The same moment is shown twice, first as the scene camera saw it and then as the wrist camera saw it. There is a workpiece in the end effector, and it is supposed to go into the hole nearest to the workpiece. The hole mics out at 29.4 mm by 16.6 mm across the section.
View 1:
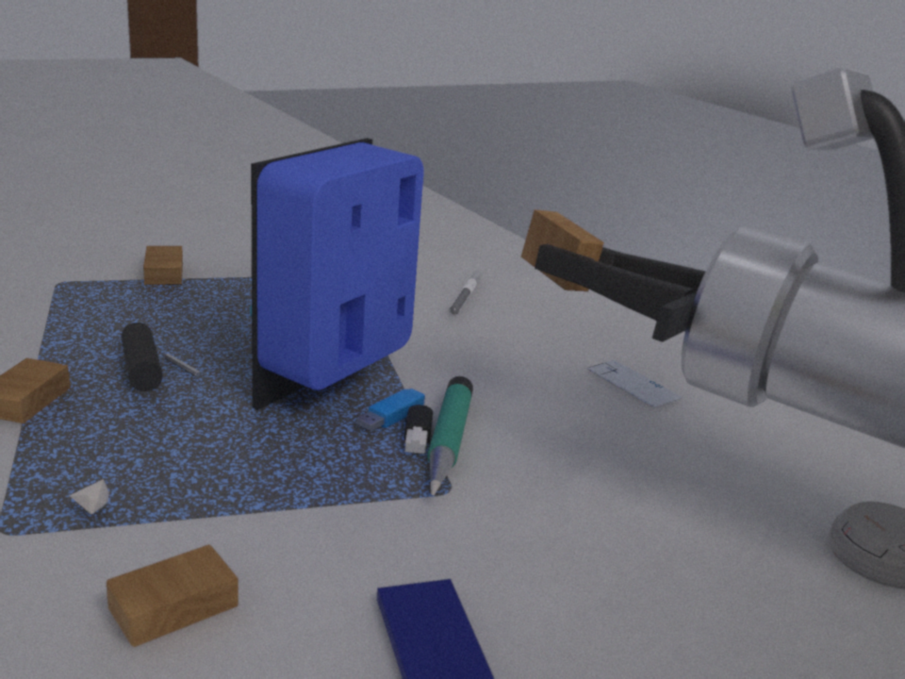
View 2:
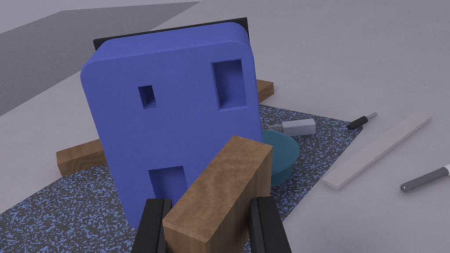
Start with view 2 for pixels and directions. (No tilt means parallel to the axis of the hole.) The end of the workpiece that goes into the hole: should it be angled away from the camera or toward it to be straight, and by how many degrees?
Away from the camera, 3°

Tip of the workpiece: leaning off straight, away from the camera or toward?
Toward

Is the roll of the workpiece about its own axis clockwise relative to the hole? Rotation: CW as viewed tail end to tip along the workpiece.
Yes
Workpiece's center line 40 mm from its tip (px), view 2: [202, 241]
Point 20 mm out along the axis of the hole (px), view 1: [434, 208]
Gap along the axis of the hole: 88.4 mm
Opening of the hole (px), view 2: [230, 85]
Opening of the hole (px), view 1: [408, 201]
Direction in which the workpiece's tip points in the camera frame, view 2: [0.46, -0.51, 0.73]

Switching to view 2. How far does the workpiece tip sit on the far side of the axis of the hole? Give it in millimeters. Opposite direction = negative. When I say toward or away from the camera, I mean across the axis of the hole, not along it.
-0.3
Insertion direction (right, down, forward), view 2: [-0.02, -0.47, 0.88]
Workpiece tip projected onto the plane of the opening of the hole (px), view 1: [414, 198]
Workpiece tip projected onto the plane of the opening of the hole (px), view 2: [240, 84]
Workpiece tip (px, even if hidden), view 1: [537, 233]
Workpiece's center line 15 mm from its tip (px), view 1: [551, 243]
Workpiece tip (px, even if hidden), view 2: [253, 168]
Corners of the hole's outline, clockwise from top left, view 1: [401, 179], [417, 175], [414, 221], [398, 226]

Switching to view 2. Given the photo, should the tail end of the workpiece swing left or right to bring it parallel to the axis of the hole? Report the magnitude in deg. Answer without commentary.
Right, 29°

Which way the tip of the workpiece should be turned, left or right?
It should be turned to the left.
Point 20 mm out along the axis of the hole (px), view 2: [231, 99]

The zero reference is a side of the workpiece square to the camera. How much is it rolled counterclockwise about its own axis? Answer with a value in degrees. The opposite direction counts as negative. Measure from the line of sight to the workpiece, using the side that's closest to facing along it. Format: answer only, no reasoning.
25
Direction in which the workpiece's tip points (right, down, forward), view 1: [-0.44, -0.45, 0.78]

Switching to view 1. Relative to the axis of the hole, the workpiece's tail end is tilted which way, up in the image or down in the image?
Down

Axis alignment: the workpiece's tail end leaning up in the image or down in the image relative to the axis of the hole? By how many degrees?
Down, 12°
